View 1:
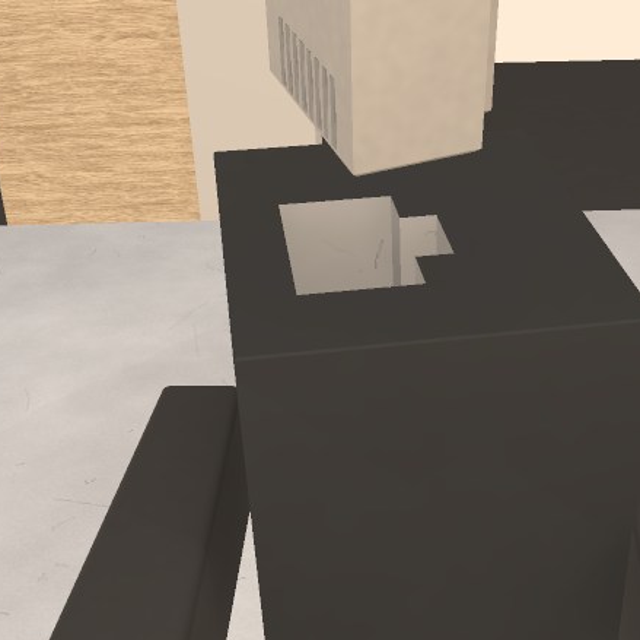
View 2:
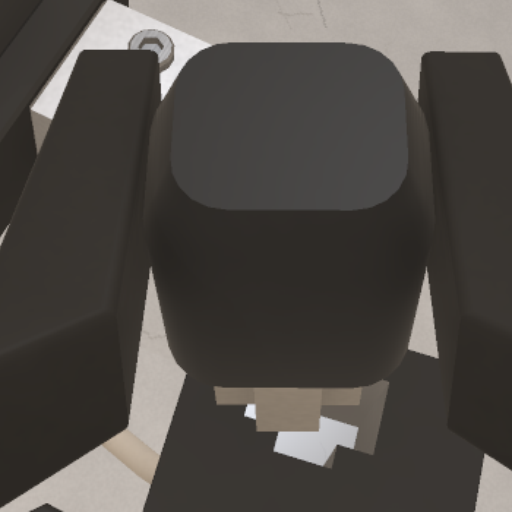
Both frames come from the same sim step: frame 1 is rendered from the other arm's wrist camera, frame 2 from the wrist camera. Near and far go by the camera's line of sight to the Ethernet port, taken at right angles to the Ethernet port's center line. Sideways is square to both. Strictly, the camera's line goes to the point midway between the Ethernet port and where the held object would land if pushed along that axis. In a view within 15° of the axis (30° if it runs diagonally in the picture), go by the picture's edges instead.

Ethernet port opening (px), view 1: (347, 241)
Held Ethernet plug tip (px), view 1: (370, 112)
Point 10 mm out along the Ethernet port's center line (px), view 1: (339, 64)
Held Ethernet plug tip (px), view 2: (288, 366)
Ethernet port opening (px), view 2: (317, 398)
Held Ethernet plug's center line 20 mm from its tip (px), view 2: (288, 264)
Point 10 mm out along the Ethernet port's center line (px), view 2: (337, 362)
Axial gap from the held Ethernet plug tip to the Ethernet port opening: 8.7 mm
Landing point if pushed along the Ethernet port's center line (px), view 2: (274, 397)
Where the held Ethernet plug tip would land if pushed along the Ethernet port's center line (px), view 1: (376, 269)
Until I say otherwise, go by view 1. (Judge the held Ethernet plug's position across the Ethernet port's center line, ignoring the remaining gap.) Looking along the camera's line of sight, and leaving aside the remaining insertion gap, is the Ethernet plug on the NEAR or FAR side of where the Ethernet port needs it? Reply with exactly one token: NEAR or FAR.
NEAR
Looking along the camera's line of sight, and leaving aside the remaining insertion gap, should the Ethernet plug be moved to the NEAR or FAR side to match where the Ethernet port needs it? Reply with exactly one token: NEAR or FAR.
FAR
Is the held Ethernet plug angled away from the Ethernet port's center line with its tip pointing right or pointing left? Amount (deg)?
1° left
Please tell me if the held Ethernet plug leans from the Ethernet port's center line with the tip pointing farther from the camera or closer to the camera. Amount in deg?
8° farther
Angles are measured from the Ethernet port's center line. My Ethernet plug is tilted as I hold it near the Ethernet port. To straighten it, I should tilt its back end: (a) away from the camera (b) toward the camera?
a
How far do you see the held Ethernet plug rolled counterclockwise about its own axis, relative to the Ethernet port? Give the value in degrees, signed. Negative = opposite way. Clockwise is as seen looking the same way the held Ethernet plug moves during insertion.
14
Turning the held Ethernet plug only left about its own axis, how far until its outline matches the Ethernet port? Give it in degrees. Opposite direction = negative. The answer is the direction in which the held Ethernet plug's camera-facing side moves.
14
